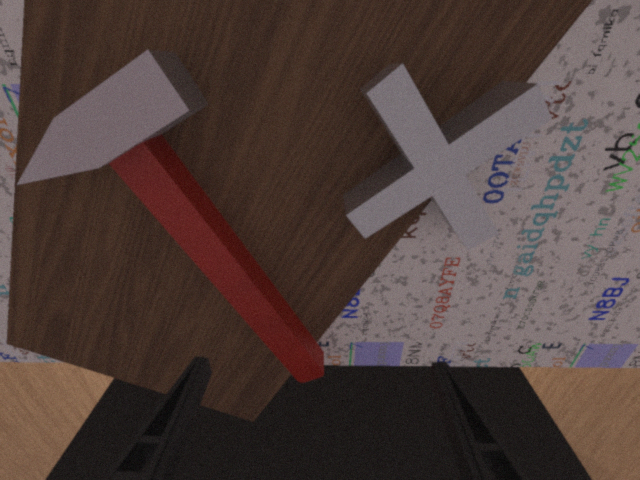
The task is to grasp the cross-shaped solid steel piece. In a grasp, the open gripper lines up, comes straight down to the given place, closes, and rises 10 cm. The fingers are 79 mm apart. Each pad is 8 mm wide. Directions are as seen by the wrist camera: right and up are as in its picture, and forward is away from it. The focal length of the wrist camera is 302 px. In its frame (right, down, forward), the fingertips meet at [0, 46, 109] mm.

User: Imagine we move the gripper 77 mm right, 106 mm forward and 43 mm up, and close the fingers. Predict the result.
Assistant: A finger catches its edge, and pushes it aside.

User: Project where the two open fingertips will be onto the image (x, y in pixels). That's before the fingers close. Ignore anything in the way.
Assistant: [371, 243] and [482, 245]

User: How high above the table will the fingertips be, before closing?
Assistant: 21 mm

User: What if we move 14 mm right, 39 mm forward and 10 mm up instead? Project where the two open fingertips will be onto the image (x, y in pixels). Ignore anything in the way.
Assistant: [269, 310] and [430, 313]

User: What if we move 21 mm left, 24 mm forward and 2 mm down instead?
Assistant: [183, 345] and [362, 349]

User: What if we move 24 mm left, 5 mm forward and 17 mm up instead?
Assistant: [153, 314] and [362, 318]

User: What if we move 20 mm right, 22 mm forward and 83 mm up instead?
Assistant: [274, 152] and [457, 154]
